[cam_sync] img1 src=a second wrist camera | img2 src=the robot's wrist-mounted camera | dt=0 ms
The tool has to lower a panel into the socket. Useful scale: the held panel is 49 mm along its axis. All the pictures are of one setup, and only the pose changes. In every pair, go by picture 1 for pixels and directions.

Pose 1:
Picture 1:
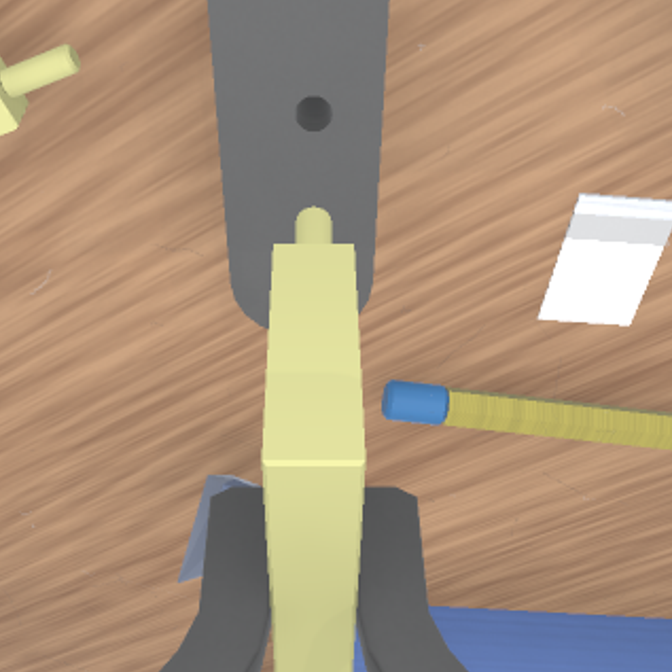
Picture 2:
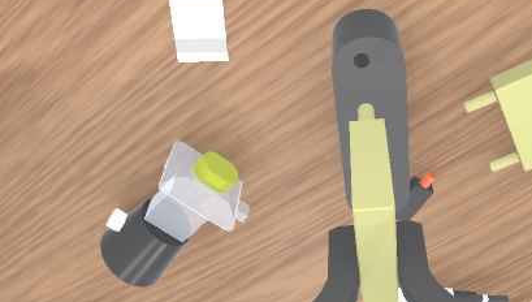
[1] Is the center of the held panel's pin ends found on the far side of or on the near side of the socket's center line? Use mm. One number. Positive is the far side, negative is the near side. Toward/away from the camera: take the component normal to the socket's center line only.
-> 0

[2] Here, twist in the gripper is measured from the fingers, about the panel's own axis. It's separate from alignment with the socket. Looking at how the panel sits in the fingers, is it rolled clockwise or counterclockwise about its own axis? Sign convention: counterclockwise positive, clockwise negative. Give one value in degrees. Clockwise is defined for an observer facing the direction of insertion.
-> 0

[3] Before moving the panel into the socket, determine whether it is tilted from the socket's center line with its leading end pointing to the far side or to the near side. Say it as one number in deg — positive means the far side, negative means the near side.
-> 0

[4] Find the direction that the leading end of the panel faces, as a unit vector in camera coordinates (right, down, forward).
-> [0.00, -0.72, 0.69]

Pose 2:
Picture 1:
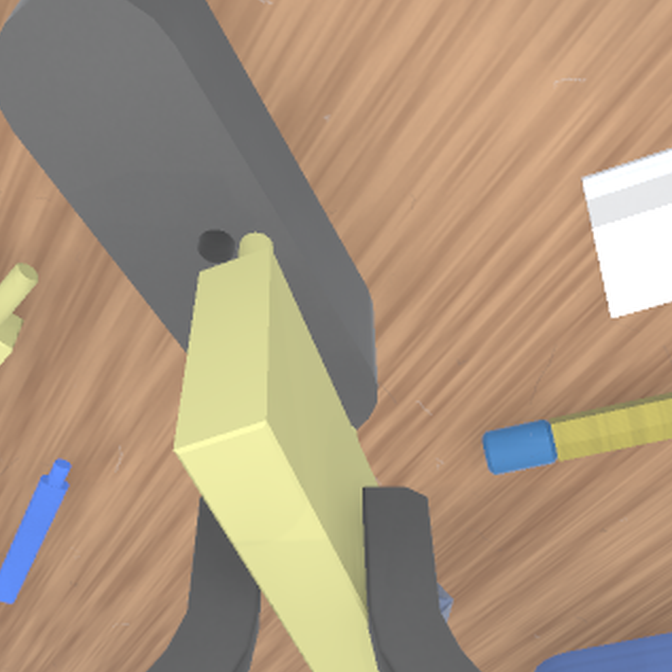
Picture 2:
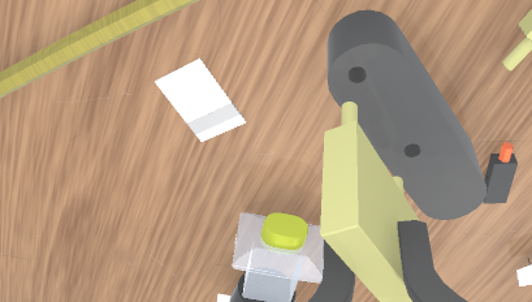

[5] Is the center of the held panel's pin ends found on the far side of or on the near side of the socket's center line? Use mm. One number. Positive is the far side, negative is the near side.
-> -5

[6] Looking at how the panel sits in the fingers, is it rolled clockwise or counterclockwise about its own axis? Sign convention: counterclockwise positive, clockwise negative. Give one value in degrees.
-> +21

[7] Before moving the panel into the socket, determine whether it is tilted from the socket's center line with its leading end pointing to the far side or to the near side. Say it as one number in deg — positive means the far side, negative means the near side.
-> +6

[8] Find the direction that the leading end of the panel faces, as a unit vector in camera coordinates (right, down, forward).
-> [-0.03, -0.63, 0.78]

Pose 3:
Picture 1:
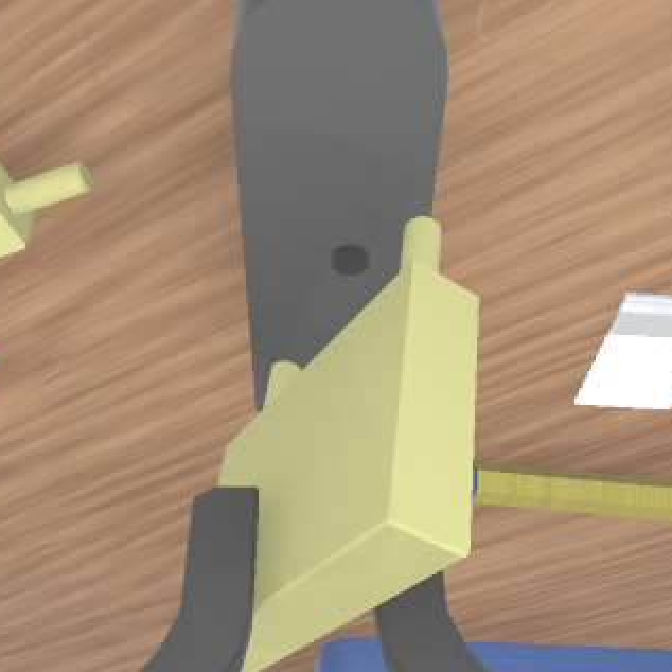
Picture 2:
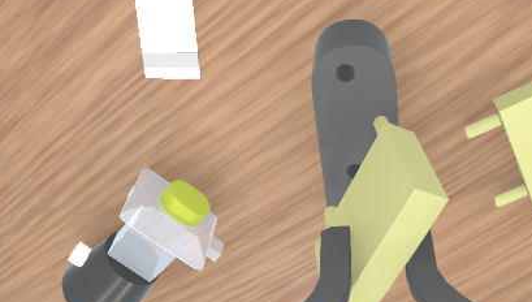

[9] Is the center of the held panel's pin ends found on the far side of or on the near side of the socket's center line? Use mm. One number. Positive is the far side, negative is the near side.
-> -14

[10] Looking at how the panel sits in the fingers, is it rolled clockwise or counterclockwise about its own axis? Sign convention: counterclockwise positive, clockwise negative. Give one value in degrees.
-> -31

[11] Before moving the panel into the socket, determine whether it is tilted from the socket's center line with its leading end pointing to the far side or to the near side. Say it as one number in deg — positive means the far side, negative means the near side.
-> -1

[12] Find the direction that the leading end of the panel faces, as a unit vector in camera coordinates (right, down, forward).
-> [0.13, -0.80, 0.58]
